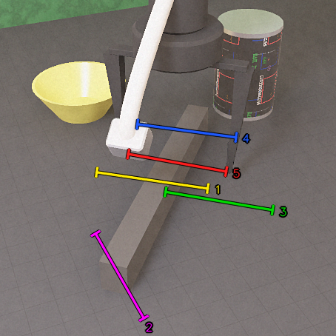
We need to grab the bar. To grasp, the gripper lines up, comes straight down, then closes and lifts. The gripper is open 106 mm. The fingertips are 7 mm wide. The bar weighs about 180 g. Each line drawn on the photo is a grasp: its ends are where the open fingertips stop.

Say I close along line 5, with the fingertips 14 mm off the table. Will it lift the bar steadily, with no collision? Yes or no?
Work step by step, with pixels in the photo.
Open fingertips: (128, 153) and (226, 171)
Way in: clear.
The fingers overlap it by 18 mm from their tips.
Width at the pads: 23 mm
Once gripped, the pads press on it head-on.
Weight: about 180 g
Center of mass: (163, 184), 42 mm horizontally from the middle of where it's gripped
The pads can hold that.
Answer: Yes
